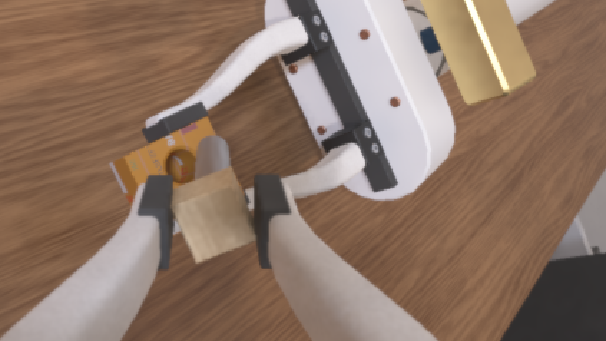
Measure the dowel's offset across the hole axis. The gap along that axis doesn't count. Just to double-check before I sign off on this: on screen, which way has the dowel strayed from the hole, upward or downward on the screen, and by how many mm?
Upward, 2 mm
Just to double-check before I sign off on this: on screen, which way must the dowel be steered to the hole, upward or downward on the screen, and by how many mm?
Downward, 2 mm
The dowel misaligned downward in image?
No
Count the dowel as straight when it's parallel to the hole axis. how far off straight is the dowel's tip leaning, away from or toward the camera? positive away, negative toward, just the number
+29.8°
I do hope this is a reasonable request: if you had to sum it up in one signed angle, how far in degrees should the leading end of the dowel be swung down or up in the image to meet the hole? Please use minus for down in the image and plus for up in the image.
-16.3°
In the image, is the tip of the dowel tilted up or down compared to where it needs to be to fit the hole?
up
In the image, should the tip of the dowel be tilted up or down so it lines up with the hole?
down
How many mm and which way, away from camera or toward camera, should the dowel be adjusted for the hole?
3 mm toward the camera.
